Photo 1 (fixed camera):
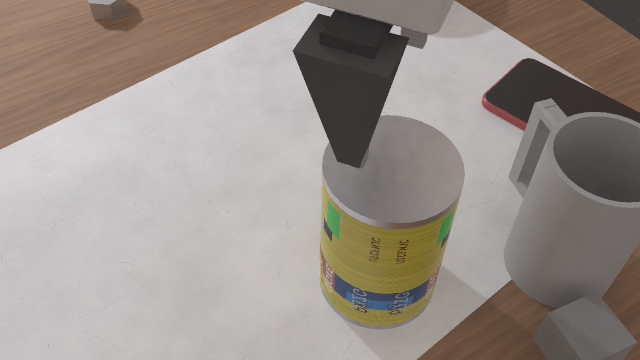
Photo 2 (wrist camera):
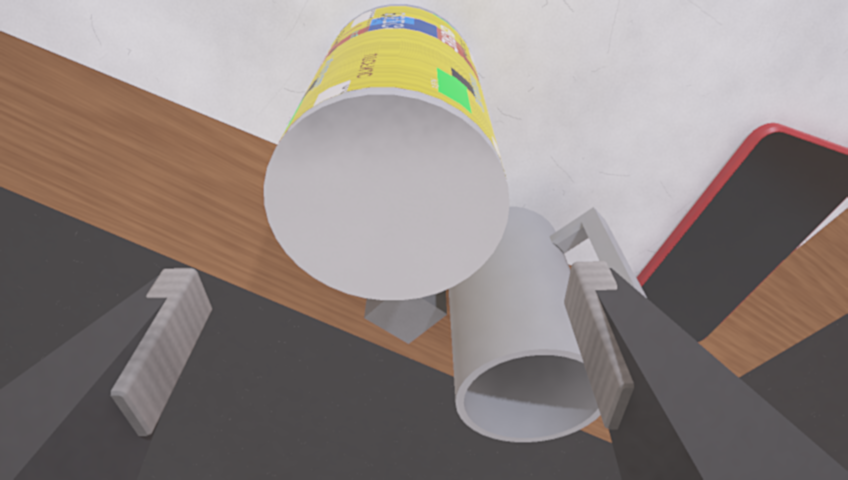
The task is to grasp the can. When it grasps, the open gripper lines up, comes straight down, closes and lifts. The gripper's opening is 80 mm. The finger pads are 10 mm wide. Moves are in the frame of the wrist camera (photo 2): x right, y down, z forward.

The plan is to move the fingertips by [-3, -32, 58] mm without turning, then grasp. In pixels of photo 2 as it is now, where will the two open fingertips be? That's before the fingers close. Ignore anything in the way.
[275, 178] and [508, 174]

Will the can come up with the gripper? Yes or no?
Yes
